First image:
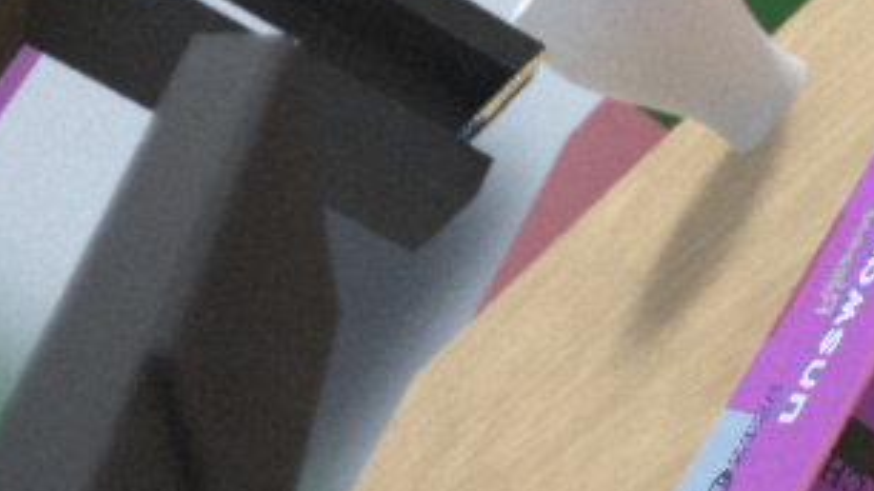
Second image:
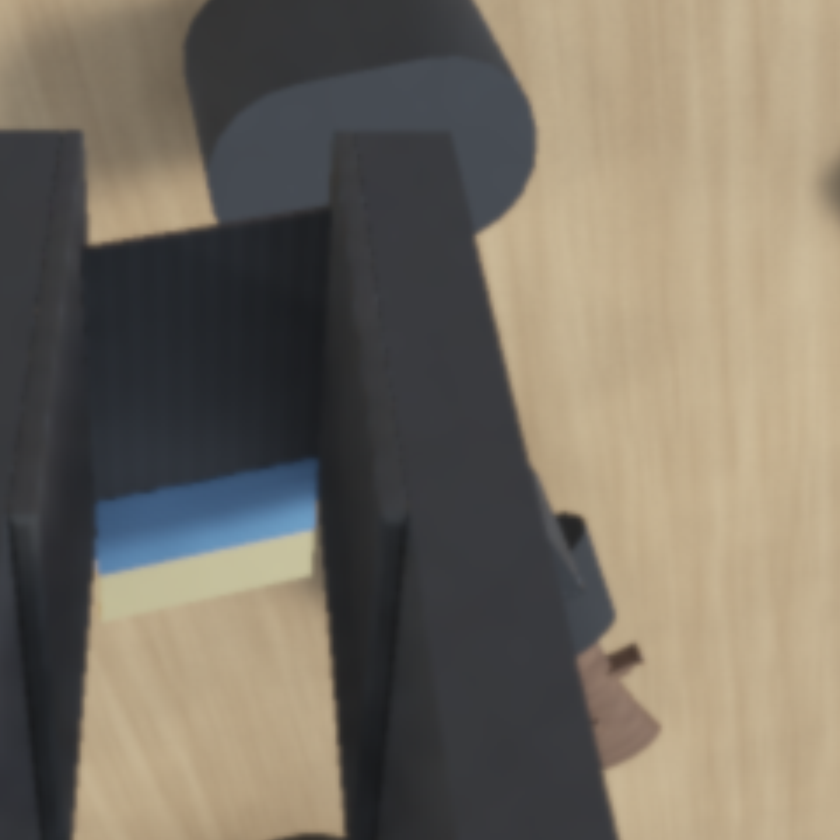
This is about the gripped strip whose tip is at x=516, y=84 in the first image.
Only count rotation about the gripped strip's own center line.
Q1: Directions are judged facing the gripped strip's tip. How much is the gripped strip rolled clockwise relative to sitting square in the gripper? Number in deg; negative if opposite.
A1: 15.6
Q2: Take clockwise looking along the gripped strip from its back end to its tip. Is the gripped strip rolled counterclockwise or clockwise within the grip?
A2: counterclockwise
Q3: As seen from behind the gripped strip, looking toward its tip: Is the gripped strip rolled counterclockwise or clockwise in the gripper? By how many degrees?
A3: 15.6° counterclockwise
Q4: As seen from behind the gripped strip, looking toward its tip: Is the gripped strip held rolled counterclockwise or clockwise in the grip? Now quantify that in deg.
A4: 15.6° counterclockwise
